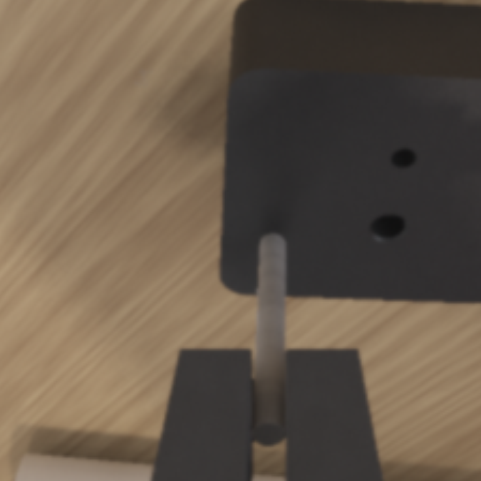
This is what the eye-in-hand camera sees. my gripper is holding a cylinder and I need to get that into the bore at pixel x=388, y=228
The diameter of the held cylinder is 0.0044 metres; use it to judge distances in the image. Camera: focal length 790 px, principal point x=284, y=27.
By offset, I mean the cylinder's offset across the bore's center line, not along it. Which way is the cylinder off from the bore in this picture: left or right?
left
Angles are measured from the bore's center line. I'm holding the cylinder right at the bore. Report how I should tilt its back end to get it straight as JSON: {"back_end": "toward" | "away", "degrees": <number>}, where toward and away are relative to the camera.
{"back_end": "away", "degrees": 13}
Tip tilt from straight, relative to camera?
13° away from the camera.
